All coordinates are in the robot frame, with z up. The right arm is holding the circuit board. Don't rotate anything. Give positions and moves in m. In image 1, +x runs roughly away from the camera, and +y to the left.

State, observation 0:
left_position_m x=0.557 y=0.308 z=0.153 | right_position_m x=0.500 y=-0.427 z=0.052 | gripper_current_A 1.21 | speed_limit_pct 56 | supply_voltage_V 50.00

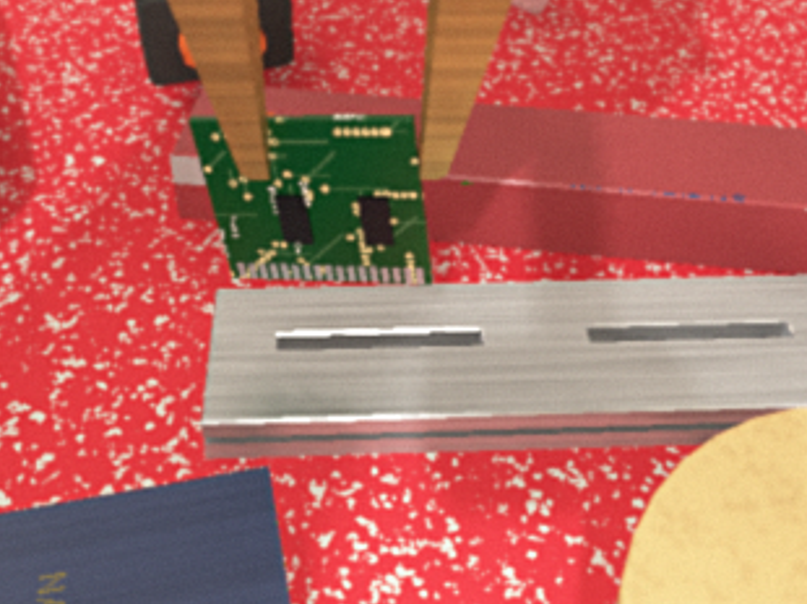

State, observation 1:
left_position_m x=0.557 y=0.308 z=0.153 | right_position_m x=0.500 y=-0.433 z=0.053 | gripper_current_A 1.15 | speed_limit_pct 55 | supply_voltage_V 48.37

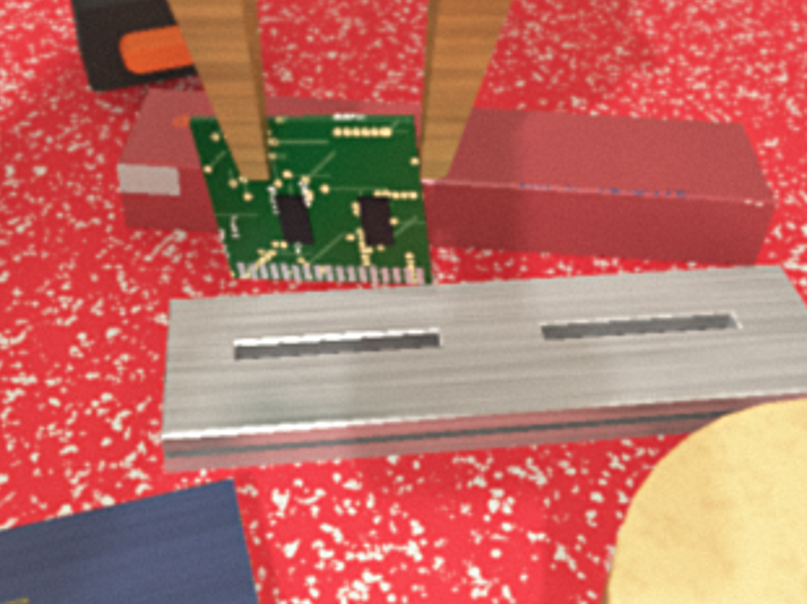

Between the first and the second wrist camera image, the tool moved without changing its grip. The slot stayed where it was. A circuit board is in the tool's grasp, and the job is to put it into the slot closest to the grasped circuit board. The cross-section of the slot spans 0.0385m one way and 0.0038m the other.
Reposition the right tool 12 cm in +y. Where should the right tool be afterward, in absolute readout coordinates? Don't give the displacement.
x=0.500 y=-0.313 z=0.053
